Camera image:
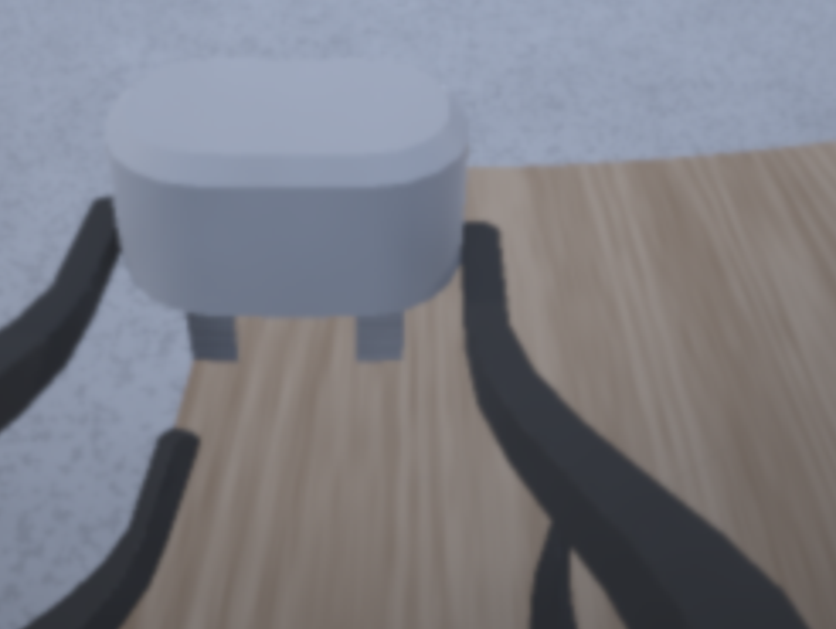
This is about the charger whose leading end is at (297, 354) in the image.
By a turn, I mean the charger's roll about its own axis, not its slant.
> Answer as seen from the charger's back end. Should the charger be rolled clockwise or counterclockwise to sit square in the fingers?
Clockwise
